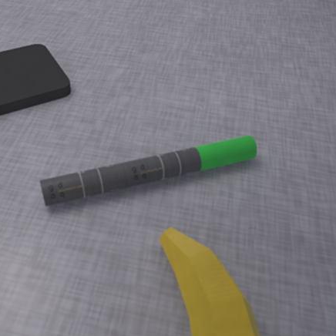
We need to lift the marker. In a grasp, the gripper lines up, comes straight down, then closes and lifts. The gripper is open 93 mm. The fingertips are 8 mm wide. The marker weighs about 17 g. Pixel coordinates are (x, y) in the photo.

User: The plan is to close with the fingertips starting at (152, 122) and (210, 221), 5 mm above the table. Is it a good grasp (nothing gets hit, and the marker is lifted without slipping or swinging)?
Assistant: Yes.
